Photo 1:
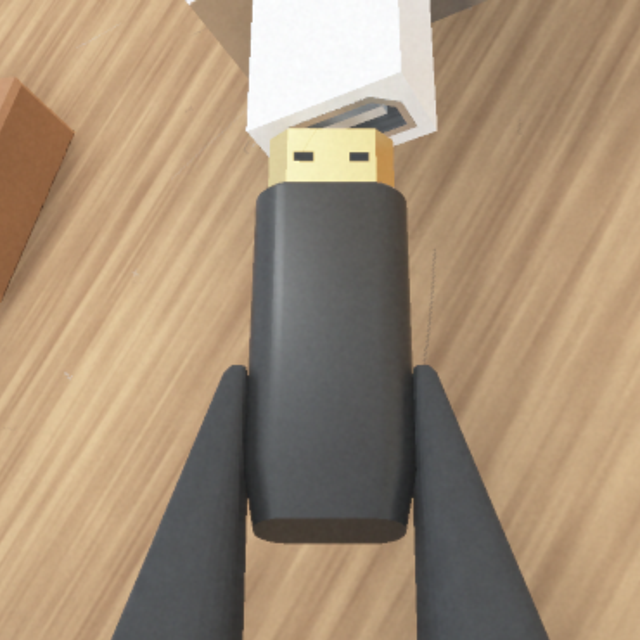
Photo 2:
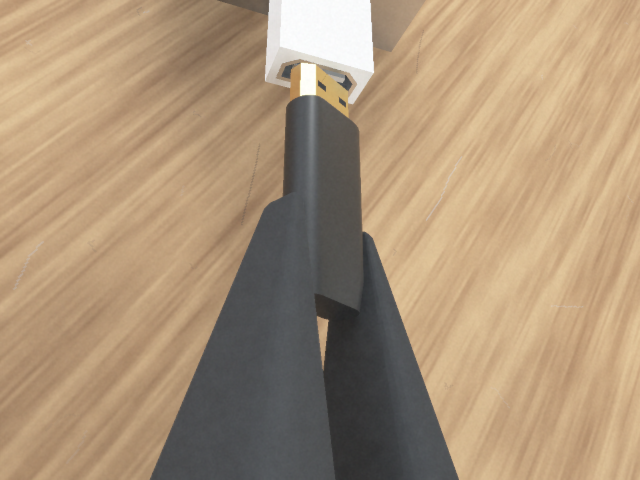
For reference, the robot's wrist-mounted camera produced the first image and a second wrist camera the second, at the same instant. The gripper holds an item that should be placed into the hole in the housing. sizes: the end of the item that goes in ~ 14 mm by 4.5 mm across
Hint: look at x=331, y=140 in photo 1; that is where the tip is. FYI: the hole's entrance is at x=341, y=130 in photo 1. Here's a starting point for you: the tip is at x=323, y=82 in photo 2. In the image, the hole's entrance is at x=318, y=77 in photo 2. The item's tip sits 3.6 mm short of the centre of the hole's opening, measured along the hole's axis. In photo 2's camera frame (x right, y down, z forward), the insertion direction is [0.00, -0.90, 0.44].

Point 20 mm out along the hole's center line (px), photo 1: x=342, y=271
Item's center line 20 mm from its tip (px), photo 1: x=330, y=287
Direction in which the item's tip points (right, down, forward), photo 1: [0.00, -0.90, 0.44]
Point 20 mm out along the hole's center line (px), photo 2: x=318, y=158
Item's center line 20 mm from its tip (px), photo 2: x=323, y=166
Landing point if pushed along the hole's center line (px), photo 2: x=323, y=68
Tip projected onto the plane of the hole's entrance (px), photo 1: x=331, y=116
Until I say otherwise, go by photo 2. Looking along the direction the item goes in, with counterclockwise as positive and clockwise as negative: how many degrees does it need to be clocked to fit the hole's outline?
27.9°
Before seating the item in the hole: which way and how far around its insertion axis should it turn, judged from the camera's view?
counterclockwise 27.9°
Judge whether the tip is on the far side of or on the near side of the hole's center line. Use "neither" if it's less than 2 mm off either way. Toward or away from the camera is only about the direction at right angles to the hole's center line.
Near side
